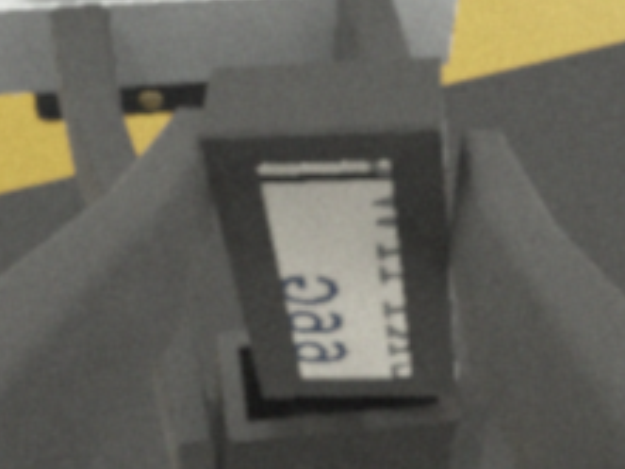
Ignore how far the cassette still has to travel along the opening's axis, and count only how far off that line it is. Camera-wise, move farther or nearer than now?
Nearer
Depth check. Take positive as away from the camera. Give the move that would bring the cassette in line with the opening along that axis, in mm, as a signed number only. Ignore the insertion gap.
-1
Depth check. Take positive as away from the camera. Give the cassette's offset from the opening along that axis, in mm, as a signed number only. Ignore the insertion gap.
+1
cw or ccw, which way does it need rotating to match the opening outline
ccw
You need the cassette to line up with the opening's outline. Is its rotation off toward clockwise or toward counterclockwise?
It's off toward clockwise.
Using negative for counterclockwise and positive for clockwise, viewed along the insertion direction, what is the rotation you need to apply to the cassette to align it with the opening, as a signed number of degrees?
-12°
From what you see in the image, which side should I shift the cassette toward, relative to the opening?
The left
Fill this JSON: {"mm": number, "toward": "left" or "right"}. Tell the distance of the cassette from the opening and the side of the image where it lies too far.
{"mm": 3, "toward": "right"}
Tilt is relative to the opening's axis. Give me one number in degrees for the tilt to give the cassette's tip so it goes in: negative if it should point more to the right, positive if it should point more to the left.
+11°
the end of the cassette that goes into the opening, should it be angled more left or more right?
left
